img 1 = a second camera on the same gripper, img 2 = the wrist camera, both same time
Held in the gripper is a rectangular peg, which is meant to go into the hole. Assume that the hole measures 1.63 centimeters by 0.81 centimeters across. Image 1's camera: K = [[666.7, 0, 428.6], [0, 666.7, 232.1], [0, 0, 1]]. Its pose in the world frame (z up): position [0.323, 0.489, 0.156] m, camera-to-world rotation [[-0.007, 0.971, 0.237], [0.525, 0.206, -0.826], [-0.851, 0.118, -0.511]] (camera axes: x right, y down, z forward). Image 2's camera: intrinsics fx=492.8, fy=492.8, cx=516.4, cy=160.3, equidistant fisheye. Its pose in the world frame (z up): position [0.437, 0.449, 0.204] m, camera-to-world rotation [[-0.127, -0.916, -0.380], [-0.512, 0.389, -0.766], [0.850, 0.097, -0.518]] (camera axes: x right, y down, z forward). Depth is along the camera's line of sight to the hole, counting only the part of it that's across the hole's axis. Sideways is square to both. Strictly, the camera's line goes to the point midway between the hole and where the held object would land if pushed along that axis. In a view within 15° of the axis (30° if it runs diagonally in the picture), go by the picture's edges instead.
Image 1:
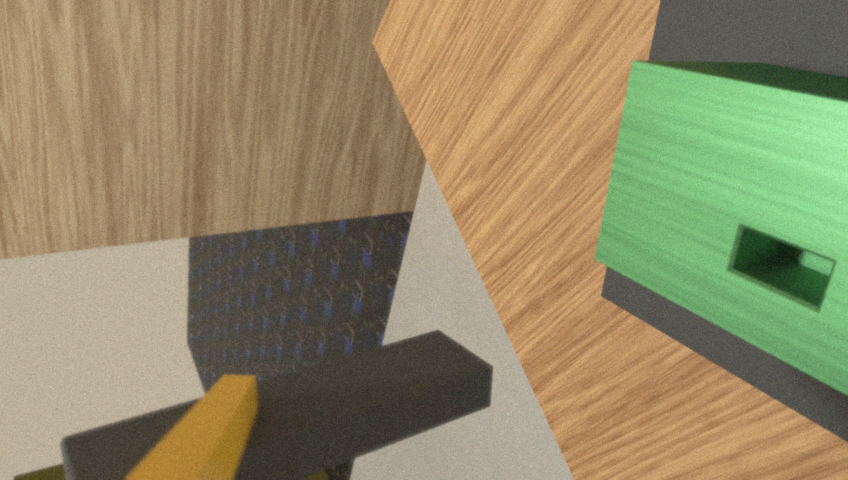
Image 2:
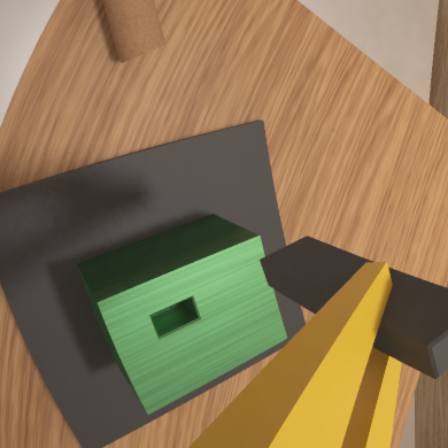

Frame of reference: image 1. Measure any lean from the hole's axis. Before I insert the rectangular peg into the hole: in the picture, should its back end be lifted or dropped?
Lifted
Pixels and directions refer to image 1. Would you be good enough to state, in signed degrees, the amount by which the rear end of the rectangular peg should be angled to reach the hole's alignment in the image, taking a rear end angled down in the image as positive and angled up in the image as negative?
-3°
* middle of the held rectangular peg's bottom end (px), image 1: (465, 365)
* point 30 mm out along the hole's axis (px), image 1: (658, 295)
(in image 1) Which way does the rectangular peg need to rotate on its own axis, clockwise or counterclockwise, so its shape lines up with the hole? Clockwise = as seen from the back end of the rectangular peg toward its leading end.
clockwise
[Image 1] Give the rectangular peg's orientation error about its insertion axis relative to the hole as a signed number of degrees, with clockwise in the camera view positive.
-4°
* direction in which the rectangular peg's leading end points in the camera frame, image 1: [0.82, -0.15, 0.55]
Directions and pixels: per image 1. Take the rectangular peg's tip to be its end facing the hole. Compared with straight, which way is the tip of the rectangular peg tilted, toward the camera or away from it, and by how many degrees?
Away from the camera, 2°
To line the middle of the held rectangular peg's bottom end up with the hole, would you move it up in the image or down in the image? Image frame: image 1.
up
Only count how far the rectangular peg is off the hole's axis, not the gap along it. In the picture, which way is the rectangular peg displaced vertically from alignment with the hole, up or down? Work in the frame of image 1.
Down
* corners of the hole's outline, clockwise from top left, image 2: (151, 316), (192, 297), (199, 318), (159, 337)
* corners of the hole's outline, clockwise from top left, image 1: (741, 227), (831, 262), (816, 308), (730, 268)
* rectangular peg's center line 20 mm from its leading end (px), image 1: (368, 397)
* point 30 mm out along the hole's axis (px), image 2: (211, 352)
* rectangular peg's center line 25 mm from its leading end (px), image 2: (338, 285)
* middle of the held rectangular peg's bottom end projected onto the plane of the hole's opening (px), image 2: (220, 227)
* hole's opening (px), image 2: (175, 317)
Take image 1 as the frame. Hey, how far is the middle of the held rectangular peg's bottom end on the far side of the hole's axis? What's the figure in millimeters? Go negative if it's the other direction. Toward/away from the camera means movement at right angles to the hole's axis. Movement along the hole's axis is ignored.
+34.7
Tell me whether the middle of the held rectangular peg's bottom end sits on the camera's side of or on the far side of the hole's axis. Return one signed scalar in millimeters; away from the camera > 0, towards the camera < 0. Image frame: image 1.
+34.7
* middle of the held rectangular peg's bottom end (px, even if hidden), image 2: (286, 259)
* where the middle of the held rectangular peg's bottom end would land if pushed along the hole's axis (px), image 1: (636, 320)
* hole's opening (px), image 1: (777, 266)
